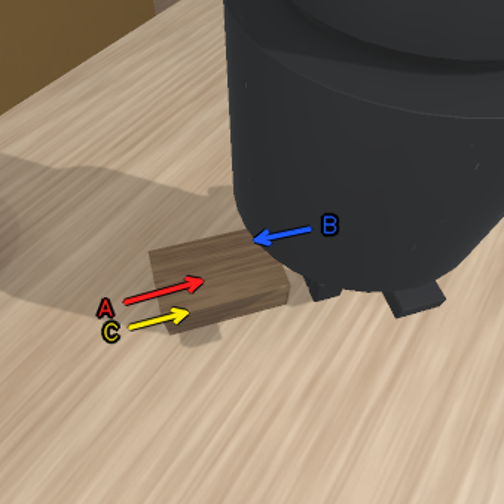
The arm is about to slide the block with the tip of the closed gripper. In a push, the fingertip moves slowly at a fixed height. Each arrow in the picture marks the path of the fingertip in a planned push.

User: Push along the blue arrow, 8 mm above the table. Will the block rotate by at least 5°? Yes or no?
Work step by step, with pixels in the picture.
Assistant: The push goes from (309, 229) to (256, 240).
In the picture, it goes mostly left.
The center of mass is at (219, 278).
The push's line passes above the center of mass.
Pushing left, above the center of mass, turns it counterclockwise.
Answer: Yes
